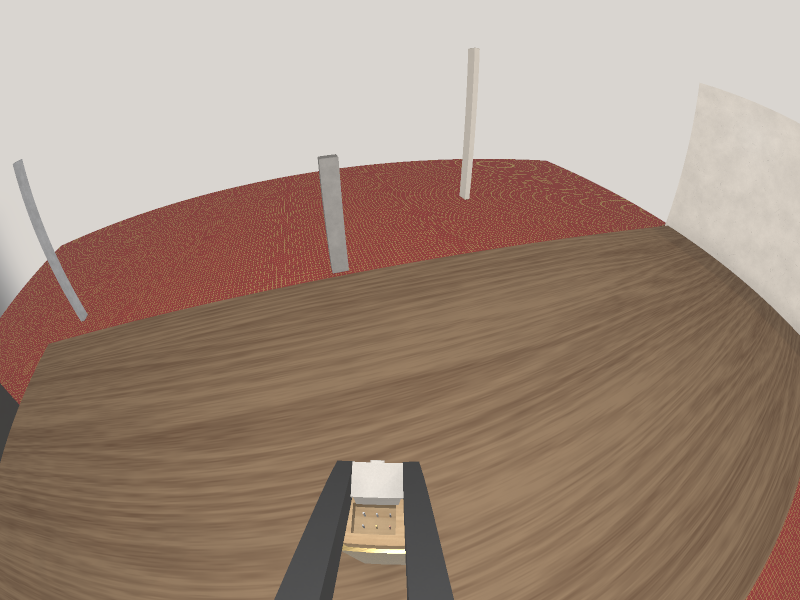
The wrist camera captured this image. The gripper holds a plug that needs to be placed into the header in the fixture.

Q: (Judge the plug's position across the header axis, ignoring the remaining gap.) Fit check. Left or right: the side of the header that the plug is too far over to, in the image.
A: Right

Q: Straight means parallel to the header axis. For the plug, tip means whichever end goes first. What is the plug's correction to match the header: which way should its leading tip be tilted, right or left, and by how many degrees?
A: Right, 3 degrees

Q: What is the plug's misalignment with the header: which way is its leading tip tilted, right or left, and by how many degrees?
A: Left, 3 degrees

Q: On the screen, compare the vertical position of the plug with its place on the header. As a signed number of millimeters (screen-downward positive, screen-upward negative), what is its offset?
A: -14 mm

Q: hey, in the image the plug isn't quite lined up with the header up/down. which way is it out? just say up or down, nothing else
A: up

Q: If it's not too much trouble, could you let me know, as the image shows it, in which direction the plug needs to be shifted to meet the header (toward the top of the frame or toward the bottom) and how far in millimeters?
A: Toward the bottom of the frame, 14 mm

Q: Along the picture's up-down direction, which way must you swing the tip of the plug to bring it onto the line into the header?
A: Downward

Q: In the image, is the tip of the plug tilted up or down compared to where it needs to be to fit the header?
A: up

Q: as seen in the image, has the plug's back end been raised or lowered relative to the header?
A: it's been lowered.
